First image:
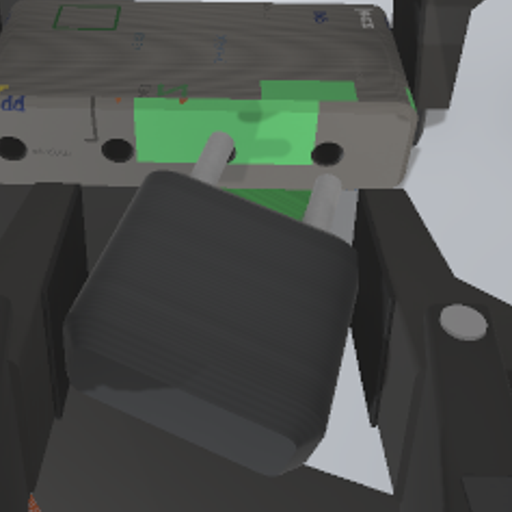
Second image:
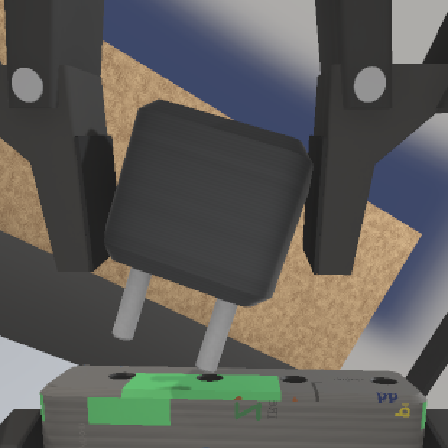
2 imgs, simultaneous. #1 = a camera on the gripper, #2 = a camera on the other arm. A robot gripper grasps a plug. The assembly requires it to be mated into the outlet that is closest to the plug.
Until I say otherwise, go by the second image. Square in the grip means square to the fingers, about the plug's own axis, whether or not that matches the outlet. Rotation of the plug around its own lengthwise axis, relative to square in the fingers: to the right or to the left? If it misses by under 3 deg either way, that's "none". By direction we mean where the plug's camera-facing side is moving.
left
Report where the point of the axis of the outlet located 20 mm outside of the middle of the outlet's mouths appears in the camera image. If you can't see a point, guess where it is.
[164, 283]
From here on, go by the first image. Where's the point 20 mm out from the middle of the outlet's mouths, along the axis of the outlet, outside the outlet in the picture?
[279, 241]
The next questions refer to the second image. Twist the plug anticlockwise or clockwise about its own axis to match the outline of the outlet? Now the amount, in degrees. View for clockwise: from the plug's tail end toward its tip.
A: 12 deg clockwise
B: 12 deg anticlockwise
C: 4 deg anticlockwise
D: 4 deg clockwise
B
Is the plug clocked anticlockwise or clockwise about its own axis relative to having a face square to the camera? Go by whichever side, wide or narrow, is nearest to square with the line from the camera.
clockwise
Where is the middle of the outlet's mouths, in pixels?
[165, 376]
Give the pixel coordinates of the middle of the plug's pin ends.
[162, 353]
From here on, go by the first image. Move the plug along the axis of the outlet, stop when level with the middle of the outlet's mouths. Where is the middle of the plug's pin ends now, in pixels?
[274, 136]
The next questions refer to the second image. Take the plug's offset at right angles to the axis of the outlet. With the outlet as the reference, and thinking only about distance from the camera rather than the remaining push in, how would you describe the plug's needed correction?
Further from the camera
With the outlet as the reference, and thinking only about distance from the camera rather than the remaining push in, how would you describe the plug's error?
Closer to the camera than the target
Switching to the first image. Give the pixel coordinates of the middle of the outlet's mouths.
[273, 153]
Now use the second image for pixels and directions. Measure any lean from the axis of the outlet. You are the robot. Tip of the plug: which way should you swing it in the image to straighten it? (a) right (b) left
a
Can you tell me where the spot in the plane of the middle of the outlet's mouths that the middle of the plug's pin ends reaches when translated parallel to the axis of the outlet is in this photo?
[163, 381]
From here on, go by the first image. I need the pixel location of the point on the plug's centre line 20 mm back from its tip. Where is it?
[240, 251]
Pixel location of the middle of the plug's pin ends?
[275, 160]
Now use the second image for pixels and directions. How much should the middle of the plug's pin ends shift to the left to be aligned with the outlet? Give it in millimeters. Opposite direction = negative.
-0.5
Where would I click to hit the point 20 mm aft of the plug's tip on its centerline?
[191, 259]
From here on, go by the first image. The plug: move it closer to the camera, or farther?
Farther
